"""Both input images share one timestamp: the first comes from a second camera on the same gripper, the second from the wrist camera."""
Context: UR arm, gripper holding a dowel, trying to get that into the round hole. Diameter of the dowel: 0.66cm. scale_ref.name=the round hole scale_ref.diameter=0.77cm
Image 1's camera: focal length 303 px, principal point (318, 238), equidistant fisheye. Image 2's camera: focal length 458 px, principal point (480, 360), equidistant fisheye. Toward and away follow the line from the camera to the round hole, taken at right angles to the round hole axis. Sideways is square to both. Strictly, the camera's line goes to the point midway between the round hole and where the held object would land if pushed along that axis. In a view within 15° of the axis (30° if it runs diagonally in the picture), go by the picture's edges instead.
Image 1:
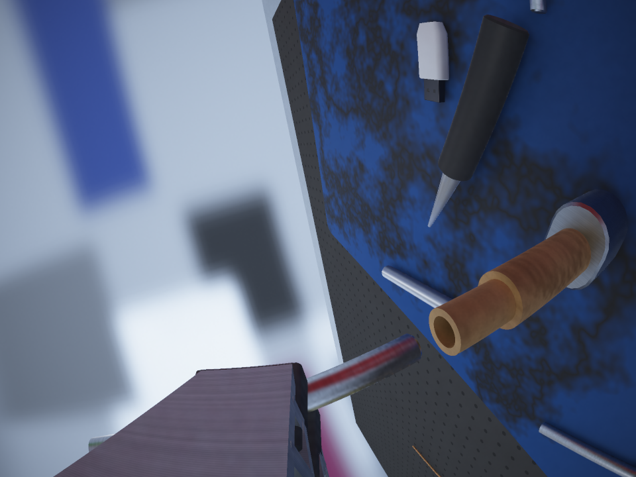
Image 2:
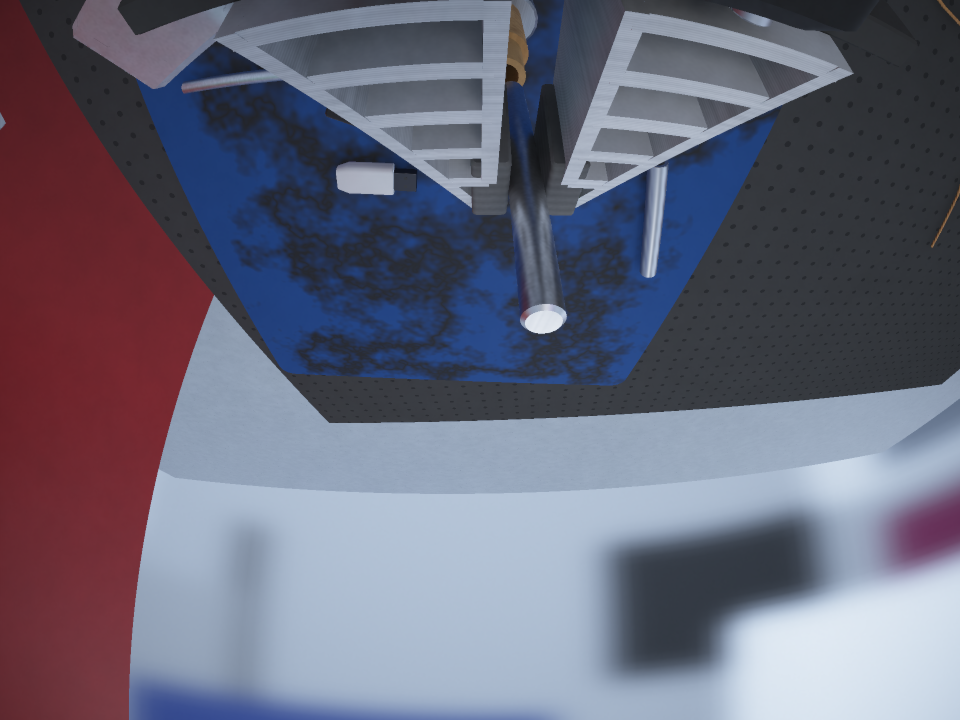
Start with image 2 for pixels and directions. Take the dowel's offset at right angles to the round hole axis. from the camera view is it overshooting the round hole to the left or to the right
to the right
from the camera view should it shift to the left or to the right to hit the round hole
to the left
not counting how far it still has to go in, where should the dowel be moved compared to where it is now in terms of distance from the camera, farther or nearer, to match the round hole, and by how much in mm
nearer, 1.6 mm
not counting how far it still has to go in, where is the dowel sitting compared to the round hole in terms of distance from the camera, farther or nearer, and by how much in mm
farther, 1.6 mm
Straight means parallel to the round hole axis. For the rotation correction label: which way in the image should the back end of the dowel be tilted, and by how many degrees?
Left, 2°
